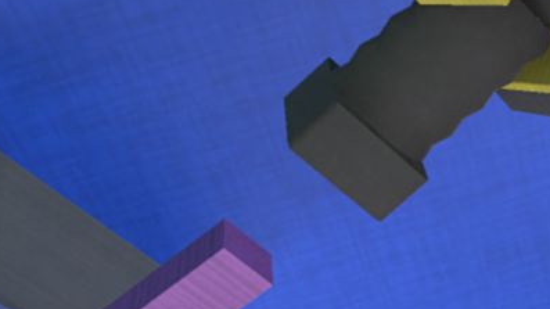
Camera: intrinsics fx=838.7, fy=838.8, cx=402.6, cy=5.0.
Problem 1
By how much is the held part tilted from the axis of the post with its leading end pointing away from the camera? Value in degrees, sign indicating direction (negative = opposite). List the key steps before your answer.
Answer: Leading end at (330, 159)
30 mm back along its center line: (480, 24)
If it were straight, that would be at (492, 39)
The difference has a component of 0.5 px away from the camera
At about 0.75 px/mm, that's 0.5 / 0.75 = 0.7 mm
Its tail end leans asin(0.7 / 30) = 1° that way, so its leading end points towards the camera
=> -1

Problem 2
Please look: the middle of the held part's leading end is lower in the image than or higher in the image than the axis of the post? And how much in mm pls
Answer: 3.9 mm higher

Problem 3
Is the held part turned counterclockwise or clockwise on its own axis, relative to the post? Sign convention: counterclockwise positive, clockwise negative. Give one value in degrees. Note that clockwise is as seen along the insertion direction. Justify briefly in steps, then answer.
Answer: Across its leading end, its midline runs from (284, 120) to (374, 195)
Matched to the post, that would run from (284, 122) to (373, 193)
So it's rolled about 4° clockwise
=> -4

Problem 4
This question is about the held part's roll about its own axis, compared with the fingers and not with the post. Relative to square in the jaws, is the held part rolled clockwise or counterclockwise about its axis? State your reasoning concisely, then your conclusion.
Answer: Across its leading end, its midline runs from (284, 120) to (374, 195)
Square in the fingers, that would run from (286, 129) to (370, 185)
So it's rolled about 14° clockwise
=> Clockwise

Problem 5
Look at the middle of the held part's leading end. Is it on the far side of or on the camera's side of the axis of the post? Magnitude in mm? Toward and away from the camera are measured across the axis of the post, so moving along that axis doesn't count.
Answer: 2.3 mm to the camera's side

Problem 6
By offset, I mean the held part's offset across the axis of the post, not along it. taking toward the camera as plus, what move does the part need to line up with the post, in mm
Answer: -2.3 mm

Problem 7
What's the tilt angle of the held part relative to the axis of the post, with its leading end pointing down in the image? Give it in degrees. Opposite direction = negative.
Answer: +5

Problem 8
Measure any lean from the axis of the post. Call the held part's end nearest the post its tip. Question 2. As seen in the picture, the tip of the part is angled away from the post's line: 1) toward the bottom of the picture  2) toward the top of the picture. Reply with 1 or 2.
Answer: 1
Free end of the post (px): (248, 251)
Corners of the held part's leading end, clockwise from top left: (282, 96), (367, 169), (381, 225), (286, 147)
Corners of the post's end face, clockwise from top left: (224, 218), (271, 254), (273, 285), (223, 248)
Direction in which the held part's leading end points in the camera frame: [-0.73, 0.67, 0.13]
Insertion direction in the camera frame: [-0.78, 0.60, 0.16]
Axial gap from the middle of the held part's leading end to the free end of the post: 20.2 mm
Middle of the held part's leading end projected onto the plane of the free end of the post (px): (228, 234)
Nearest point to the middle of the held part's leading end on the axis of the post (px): (349, 177)
